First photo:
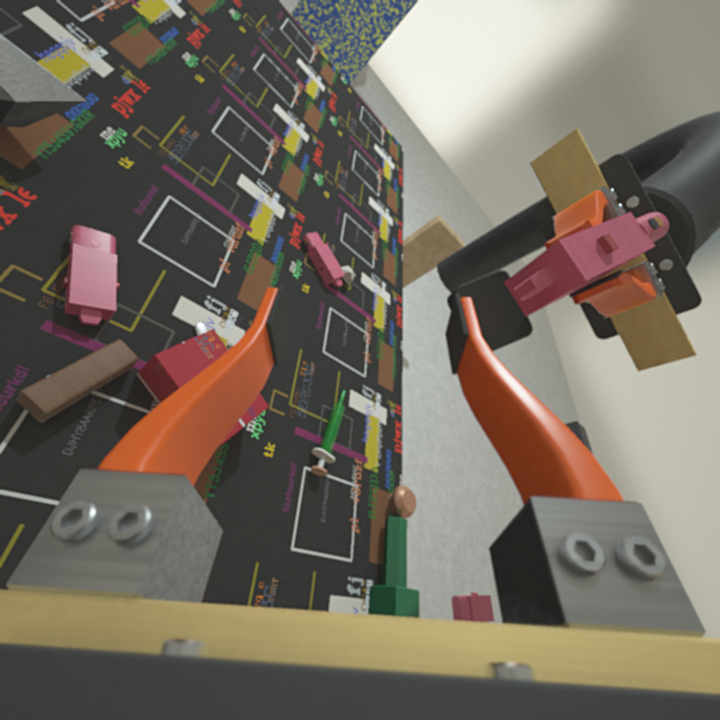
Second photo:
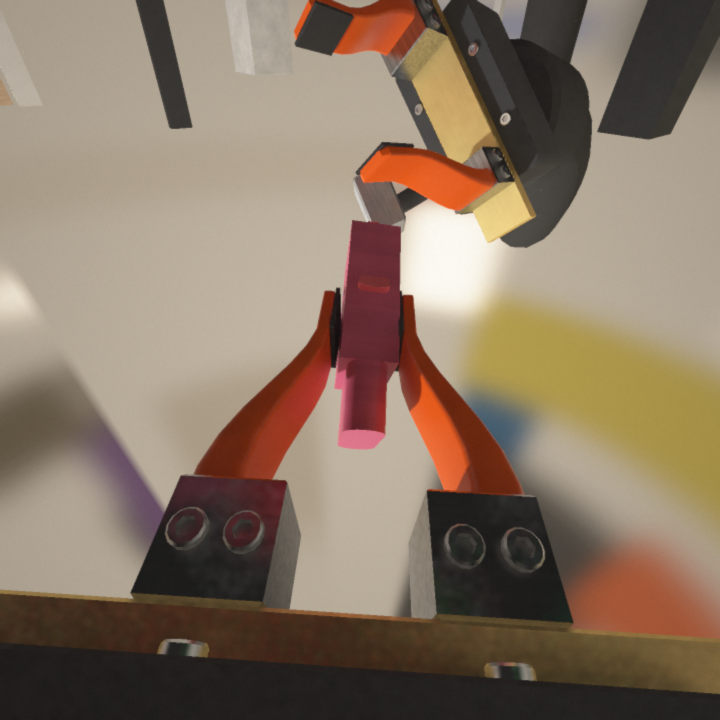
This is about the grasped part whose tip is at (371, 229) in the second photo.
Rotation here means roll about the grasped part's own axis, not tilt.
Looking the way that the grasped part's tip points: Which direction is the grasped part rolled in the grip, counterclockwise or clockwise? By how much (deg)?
Clockwise, 7°
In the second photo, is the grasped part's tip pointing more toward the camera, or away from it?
Away
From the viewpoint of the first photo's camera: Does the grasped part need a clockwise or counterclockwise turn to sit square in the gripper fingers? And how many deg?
Clockwise, 7°
